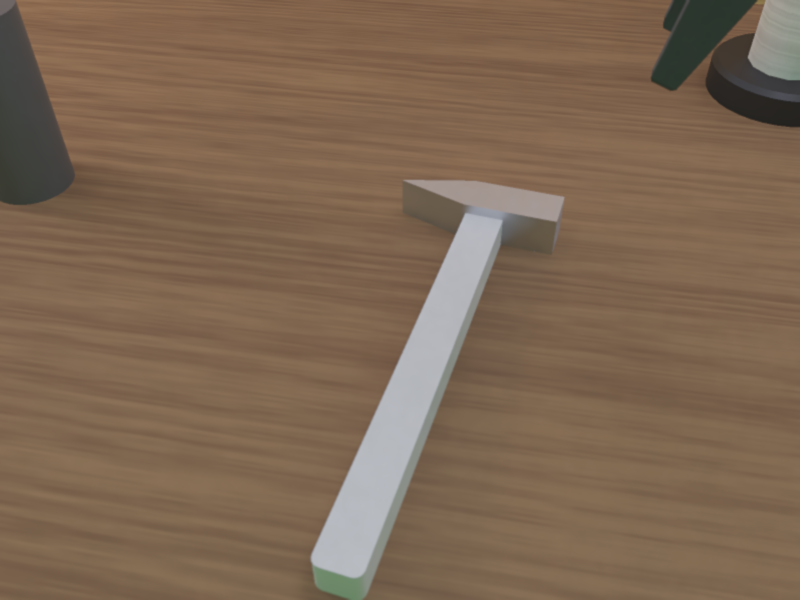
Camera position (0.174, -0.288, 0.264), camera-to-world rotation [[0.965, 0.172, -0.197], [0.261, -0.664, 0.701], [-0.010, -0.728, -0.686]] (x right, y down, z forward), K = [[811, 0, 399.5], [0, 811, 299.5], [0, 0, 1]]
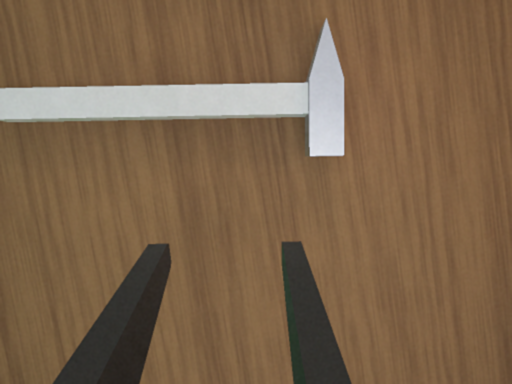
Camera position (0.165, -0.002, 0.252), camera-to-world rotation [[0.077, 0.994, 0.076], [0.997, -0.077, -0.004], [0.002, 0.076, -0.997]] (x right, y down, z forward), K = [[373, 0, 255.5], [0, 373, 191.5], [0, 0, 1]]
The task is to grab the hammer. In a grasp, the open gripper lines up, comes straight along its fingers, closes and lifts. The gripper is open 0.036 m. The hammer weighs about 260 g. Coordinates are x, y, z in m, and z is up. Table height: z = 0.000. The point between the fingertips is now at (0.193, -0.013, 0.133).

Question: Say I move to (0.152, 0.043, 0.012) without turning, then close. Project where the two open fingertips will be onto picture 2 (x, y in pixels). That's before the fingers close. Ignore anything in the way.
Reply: (294, 136) and (351, 135)

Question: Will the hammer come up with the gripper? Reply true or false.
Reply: true

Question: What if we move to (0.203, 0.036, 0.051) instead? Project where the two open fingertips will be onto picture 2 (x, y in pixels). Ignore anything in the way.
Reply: (296, 228) and (362, 227)

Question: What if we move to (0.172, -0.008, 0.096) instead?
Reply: (198, 182) and (284, 180)

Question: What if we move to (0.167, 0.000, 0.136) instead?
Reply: (202, 169) and (318, 167)

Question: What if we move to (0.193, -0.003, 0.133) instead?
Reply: (202, 250) and (313, 248)
